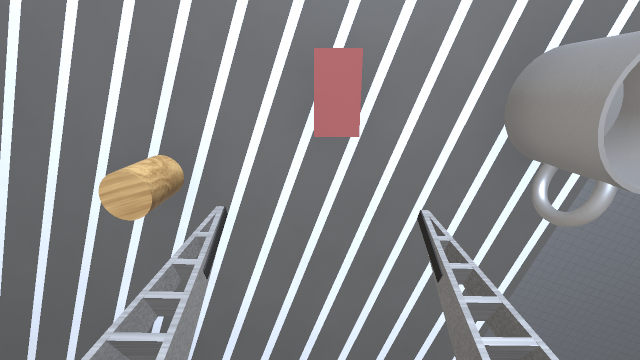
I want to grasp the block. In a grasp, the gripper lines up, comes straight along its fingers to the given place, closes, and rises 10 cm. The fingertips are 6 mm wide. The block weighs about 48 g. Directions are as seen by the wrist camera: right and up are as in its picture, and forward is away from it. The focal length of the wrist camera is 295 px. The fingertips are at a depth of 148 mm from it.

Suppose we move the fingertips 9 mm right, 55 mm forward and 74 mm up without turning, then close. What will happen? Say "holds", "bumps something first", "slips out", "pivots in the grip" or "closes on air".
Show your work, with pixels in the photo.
Open fingertips: (265, 93) and (405, 97)
Their height above the table: 23 mm
Way in: clear.
The fingers overlap it by 10 mm from their tips.
Width at the pads: 30 mm
Once gripped, the pads press on it head-on.
Weight: about 48 g
Center of mass: (336, 94)
The pads can hold that.
Answer: holds

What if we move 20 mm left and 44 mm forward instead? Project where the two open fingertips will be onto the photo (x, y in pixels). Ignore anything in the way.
(216, 203) and (365, 206)

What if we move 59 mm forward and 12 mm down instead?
(253, 218) and (390, 220)

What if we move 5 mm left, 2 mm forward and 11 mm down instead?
(219, 232) and (408, 236)

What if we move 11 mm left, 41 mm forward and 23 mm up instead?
(229, 167) and (379, 171)

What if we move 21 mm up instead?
(227, 168) and (419, 172)

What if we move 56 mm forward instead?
(252, 202) and (391, 204)

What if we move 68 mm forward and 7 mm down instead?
(256, 210) and (387, 212)

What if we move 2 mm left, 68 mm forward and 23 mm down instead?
(253, 232) and (385, 234)
